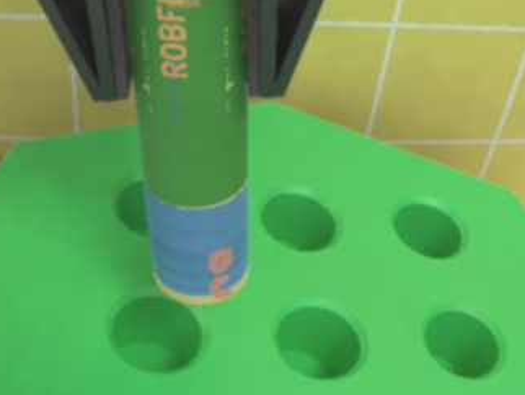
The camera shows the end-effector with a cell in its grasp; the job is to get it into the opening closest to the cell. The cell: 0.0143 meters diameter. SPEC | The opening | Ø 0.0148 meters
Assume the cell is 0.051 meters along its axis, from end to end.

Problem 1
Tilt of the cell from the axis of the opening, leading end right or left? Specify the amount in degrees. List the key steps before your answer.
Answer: Leading end at [201, 270]
30 mm back along its center line: [191, 109]
If it were straight, that would be at [245, 125]
The difference has a component of 56.1 px left
At about 7.85 px/mm, that's 56.1 / 7.85 = 7.1 mm
Its tail end leans asin(7.1 / 30) = 14° that way, so its leading end points right
Answer: right, 14 degrees
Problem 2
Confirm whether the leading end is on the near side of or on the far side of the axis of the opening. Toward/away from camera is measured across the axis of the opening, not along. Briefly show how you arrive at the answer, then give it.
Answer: Leading end at [201, 270], opening at [158, 328]
Gap along the axis ≈ 12.8 mm
Pushed straight in, it lands at [186, 317]
Its miss has a component of 18.7 px to the far side
Scale that way ≈ 4.97 px/mm
Offset = 18.7 / 4.97 = 3.8 mm
Answer: far side
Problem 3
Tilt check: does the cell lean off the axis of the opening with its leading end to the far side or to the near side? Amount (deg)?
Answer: near side, 2 degrees
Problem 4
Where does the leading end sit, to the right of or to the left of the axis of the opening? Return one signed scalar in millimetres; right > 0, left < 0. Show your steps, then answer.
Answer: Leading end at [201, 270], opening at [158, 328]
Gap along the axis ≈ 12.8 mm
Pushed straight in, it lands at [186, 317]
Its miss has a component of 24.0 px right
Scale that way ≈ 6.2 px/mm
Offset = 24.0 / 6.2 = 3.9 mm
Answer: +3.9
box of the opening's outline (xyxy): [112, 291, 203, 367]
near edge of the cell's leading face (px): [191, 305]
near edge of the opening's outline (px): [147, 365]
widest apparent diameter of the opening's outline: 92 px
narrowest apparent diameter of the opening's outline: 74 px
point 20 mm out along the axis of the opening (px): [179, 252]
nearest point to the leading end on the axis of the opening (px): [171, 281]
